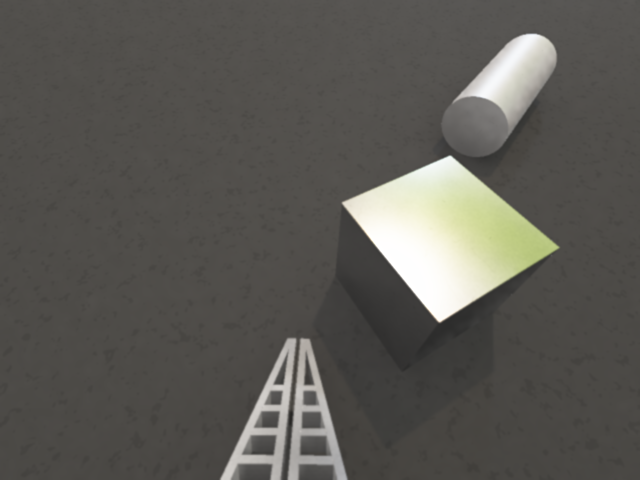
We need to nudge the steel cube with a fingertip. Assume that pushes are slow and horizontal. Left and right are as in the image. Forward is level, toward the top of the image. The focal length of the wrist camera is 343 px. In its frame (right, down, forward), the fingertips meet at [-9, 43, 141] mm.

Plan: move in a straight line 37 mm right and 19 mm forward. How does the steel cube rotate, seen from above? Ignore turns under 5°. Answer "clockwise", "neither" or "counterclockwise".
neither
